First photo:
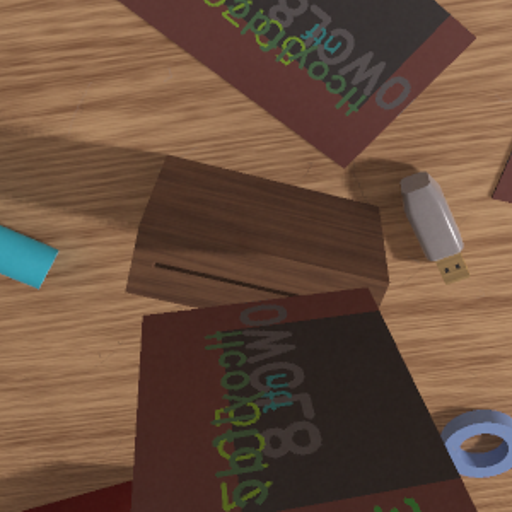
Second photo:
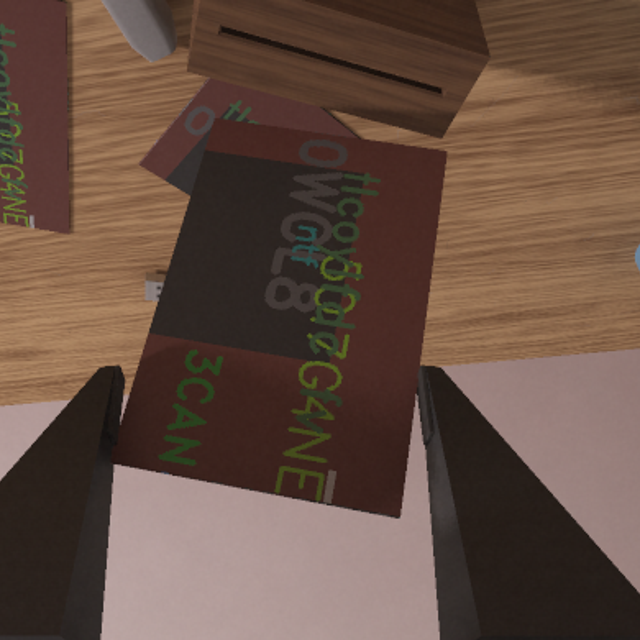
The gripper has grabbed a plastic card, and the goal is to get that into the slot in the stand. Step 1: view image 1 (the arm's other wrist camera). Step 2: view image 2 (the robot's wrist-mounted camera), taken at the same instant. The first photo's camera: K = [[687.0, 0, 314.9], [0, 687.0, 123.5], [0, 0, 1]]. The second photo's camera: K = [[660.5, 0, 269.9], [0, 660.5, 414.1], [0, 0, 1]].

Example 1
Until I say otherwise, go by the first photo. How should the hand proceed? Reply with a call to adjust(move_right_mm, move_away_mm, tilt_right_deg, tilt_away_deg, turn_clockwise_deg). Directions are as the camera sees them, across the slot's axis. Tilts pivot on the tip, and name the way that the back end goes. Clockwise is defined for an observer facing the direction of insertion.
adjust(-0.8, 8.4, -11, 9, 16)
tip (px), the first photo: (258, 301)
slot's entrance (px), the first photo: (256, 288)
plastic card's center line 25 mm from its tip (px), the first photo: (273, 371)
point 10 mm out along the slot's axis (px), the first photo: (253, 315)
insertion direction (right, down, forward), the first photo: [0.00, -0.45, 0.89]
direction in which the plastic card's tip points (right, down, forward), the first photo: [-0.20, -0.33, 0.92]
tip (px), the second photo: (329, 135)
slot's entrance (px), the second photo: (337, 63)
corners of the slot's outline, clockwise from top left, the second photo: (226, 28), (441, 89), (438, 94), (225, 34)
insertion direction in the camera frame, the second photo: [0.00, -0.87, 0.49]
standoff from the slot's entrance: 14 mm
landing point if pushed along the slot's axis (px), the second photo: (326, 95)
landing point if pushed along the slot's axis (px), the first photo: (262, 263)
